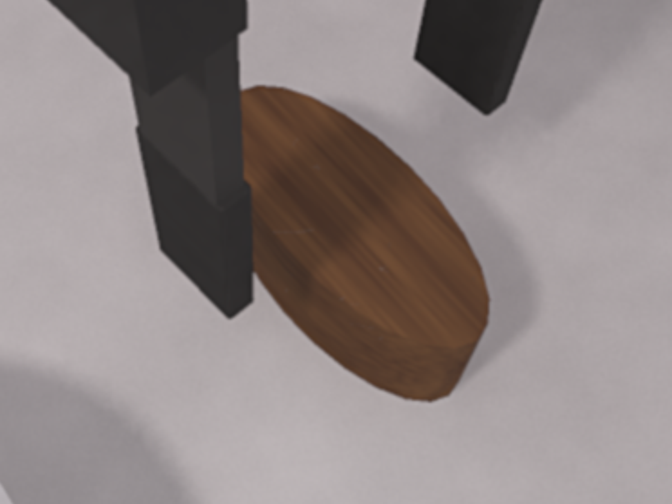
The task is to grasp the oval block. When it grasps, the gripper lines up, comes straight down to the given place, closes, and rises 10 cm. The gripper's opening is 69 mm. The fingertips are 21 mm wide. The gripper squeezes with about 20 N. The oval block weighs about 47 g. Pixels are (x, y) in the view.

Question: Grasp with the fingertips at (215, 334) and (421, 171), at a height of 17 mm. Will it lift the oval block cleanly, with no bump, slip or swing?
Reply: Yes.
